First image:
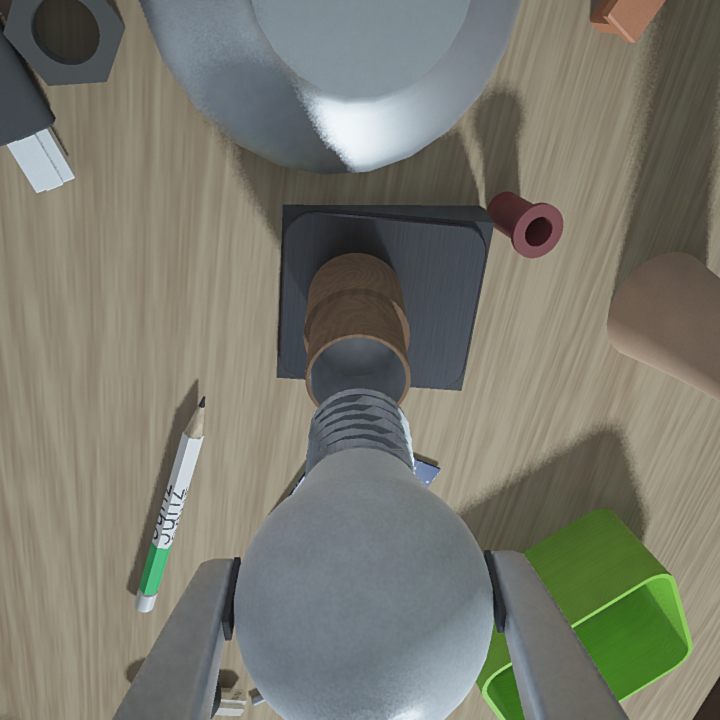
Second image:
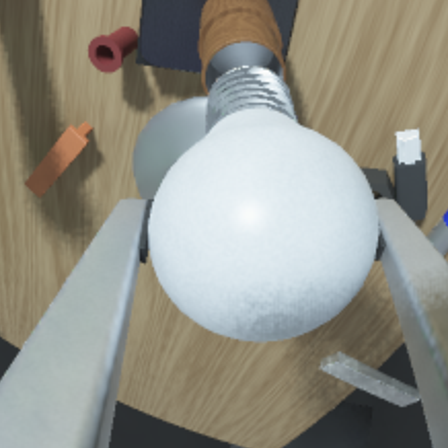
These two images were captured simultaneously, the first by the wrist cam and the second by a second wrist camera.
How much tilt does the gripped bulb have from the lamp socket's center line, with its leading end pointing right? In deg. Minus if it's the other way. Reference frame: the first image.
0
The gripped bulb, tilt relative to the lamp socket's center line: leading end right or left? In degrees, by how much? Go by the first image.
0°
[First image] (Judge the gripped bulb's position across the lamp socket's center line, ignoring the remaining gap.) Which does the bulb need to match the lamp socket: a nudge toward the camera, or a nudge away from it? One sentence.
It needs a nudge toward the camera.
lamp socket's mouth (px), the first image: [357, 380]
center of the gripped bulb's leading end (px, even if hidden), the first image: [359, 428]
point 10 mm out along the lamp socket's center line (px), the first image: [358, 399]
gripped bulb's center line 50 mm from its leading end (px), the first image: [363, 578]
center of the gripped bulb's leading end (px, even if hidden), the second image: [248, 100]
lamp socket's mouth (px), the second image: [244, 78]
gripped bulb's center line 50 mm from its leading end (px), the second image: [261, 214]
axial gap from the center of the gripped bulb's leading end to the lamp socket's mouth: 20.1 mm
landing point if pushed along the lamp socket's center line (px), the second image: [244, 71]
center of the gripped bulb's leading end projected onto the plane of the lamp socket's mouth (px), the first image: [358, 387]
